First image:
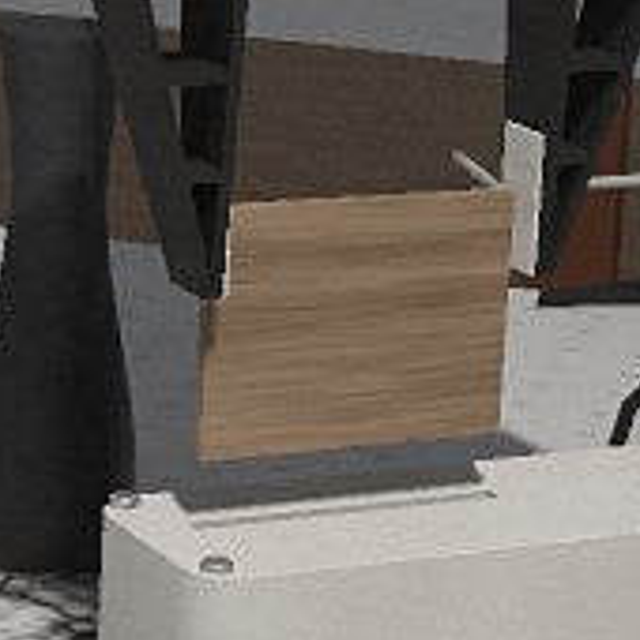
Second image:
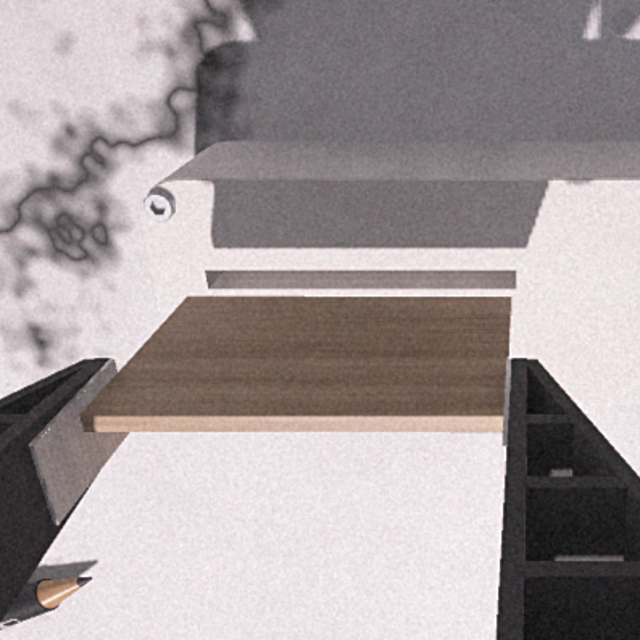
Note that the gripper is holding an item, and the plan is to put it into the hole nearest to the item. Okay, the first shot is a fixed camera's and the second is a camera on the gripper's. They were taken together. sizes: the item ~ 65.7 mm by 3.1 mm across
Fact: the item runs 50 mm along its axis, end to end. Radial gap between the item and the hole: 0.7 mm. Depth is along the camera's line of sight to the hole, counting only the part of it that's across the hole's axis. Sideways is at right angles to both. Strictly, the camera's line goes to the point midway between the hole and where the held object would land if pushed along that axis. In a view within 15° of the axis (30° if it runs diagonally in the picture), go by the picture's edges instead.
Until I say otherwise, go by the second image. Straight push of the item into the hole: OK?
Yes. It's lined up and straight, so slide it straight in.
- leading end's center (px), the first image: (349, 445)
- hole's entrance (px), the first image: (346, 509)
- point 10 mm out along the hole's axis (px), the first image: (349, 461)
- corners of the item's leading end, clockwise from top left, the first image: (193, 457), (491, 428), (498, 432), (200, 462)
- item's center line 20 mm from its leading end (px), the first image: (355, 346)
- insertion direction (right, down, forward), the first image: [-0.07, 0.97, 0.24]
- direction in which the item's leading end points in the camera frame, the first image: [-0.07, 0.97, 0.25]
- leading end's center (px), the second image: (350, 303)
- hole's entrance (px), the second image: (361, 279)
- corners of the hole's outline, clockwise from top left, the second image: (204, 269), (516, 269), (516, 289), (208, 289)
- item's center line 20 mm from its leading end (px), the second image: (330, 344)
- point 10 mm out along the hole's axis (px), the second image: (353, 296)
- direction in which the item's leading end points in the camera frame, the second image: [0.00, -0.49, 0.87]
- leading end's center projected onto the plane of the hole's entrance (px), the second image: (361, 279)
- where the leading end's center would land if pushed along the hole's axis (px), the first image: (345, 509)
